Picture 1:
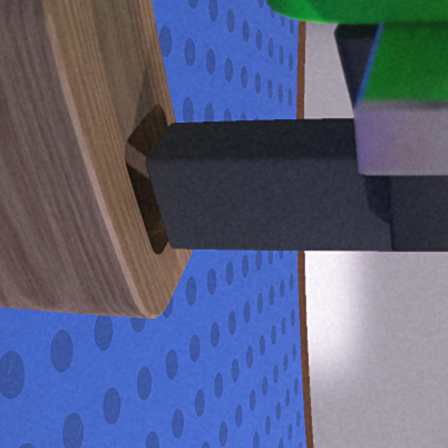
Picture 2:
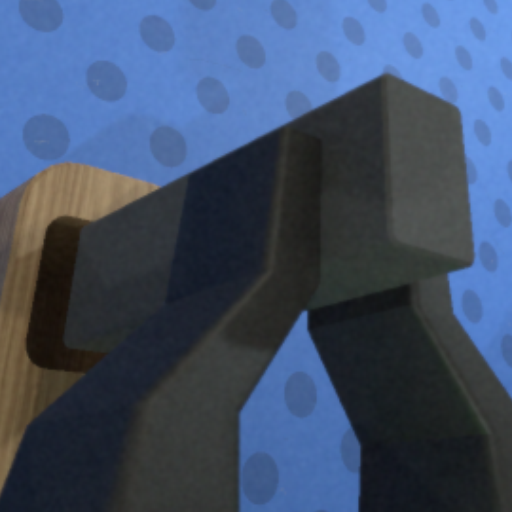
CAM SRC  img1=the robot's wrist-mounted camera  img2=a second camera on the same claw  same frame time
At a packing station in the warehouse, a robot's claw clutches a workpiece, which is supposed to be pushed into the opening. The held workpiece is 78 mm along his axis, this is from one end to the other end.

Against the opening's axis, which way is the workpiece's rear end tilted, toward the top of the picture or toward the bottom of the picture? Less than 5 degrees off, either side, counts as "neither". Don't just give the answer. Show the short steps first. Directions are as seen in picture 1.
Leading end at (170, 186)
30 mm back along its center line: (313, 184)
If it were straight, that would be at (313, 185)
The difference has a component of 0.3 px toward the top of the picture
At about 5.25 px/mm, that's 0.3 / 5.25 = 0.1 mm
Its rear end leans asin(0.1 / 30) = 0° that way
Answer: neither

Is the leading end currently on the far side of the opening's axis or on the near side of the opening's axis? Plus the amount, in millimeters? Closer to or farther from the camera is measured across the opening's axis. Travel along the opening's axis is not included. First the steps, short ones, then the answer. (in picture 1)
Picture 1: leading end at (170, 186), opening at (157, 179)
Picture 2: leading end at (109, 290), opening at (89, 294)
Let g be the gap along the axis, d the offset away from picture 1's camera, and s the offset downward in picture 1
s ≈ 1.4 mm
In picture 1 it looks 2.6 mm out along the axis: 0.9 g + 0.44 d = 2.6
In picture 2 it looks 0.7 mm across the axis (down is positive): -0.88 d - 0.47 s = 0.7
Solving: g = 3.6 mm, d = -1.5 mm
Answer: 1.5 mm to the near side

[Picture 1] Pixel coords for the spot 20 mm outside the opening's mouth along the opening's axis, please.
(248, 178)

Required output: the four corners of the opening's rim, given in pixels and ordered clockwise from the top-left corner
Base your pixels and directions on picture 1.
(161, 96), (187, 205), (156, 263), (120, 147)

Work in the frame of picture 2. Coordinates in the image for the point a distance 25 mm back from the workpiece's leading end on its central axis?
(185, 261)

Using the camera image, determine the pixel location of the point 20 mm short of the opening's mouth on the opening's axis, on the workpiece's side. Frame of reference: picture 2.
(146, 271)

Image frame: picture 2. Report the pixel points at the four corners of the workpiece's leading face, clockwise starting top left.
(82, 227), (149, 242), (137, 354), (63, 345)

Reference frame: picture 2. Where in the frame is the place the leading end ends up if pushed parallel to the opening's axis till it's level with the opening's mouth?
(100, 294)

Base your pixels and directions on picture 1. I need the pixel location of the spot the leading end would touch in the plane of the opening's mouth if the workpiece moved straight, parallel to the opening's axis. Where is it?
(154, 186)
